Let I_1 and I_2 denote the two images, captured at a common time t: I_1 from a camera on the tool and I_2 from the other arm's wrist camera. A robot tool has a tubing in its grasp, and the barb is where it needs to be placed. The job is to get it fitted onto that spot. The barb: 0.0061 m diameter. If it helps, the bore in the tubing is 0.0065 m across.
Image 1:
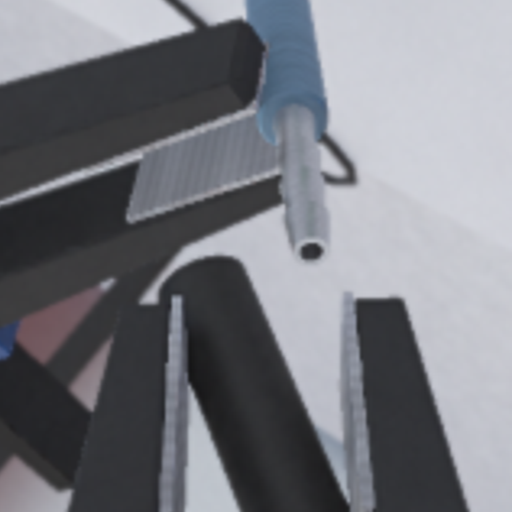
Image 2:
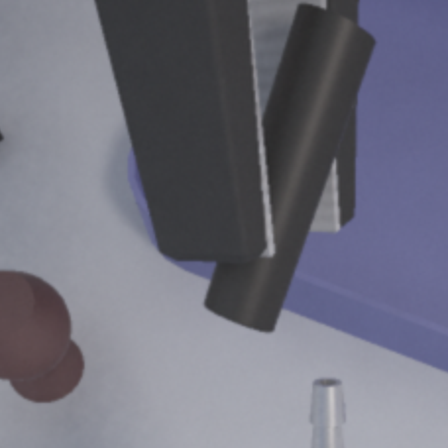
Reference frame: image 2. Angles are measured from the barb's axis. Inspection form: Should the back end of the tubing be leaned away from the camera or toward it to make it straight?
The back end should be leaned 6.7° toward the camera.
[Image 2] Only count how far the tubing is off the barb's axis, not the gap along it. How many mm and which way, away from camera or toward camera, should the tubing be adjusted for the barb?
8.0 mm away from the camera.
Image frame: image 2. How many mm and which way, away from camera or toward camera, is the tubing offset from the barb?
8.0 mm toward the camera.
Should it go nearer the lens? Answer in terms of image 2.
No
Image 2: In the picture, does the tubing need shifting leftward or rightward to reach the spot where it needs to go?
It needs shifting rightward.
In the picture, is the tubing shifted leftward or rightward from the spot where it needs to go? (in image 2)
It's shifted leftward.
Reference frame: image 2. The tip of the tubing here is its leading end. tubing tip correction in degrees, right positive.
21.8
